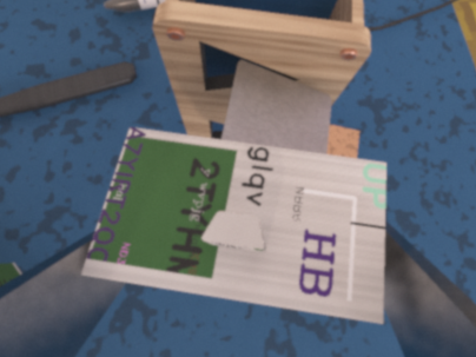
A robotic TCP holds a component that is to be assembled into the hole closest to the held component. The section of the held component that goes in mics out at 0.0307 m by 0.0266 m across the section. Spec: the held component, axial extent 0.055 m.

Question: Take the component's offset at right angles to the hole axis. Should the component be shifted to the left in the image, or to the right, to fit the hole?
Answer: It should be shifted to the left.
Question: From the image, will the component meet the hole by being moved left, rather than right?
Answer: Yes
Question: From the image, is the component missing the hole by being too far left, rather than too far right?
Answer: No
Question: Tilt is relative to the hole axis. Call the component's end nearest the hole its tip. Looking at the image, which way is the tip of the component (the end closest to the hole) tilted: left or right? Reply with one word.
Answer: right
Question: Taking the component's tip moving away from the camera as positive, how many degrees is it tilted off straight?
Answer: 2.2°
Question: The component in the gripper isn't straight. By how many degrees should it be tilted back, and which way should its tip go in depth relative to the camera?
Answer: 2.2°, tip toward the camera
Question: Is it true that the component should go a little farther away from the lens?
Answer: No
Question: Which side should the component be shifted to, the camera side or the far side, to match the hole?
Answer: The camera side, 3.6 mm.
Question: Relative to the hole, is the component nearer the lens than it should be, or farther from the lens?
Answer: Farther
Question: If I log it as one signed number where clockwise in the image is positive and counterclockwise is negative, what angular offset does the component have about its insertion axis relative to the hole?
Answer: -7.6°
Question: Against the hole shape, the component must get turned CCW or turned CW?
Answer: CW
